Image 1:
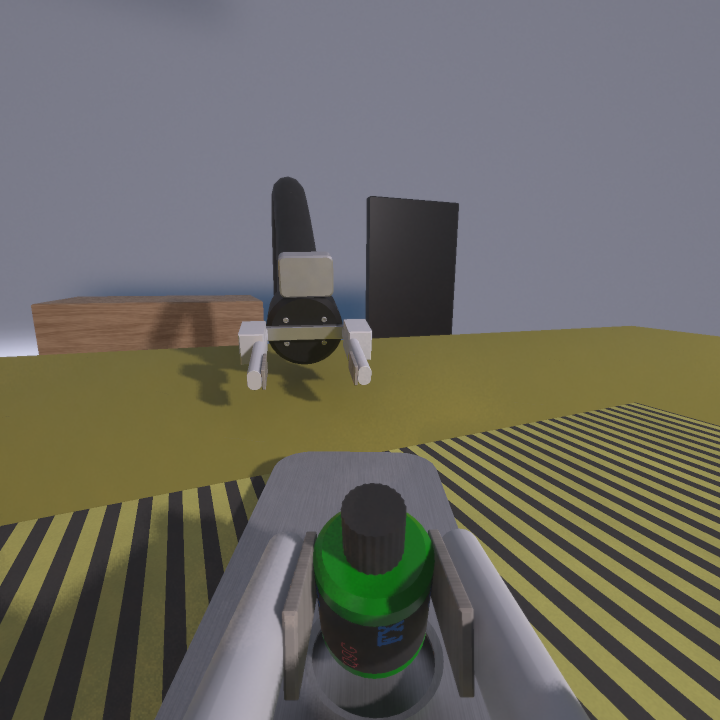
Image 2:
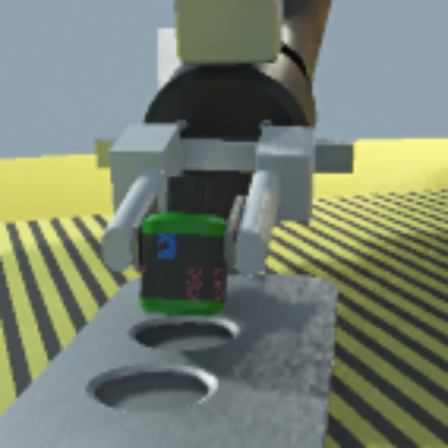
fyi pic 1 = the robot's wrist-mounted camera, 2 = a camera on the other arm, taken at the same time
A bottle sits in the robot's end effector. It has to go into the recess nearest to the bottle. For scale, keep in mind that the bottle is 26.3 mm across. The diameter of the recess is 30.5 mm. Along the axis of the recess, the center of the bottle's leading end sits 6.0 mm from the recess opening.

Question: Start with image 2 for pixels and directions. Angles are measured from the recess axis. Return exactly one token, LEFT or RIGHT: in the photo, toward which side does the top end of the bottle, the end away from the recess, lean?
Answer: RIGHT
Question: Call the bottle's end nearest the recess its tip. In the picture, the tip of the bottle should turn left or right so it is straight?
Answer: right
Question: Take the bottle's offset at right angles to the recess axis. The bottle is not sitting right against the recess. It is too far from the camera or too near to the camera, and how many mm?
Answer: Too near to the camera, by 2.4 mm.
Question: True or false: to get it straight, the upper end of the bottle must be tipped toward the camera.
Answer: True
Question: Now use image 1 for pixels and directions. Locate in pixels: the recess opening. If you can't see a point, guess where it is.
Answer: [373, 648]
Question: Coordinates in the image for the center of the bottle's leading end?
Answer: [373, 620]
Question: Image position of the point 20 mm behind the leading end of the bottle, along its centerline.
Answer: [373, 573]
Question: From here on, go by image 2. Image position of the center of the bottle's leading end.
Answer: [181, 315]
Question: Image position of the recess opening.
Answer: [183, 331]
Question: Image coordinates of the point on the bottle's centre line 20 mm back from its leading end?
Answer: [184, 249]
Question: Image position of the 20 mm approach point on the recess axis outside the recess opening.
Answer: [181, 268]
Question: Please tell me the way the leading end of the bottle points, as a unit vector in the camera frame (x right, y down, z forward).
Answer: [-0.05, 1.00, -0.09]
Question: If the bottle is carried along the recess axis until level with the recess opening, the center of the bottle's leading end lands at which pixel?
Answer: [182, 334]
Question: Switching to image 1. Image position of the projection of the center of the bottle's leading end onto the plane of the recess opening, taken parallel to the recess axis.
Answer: [372, 640]
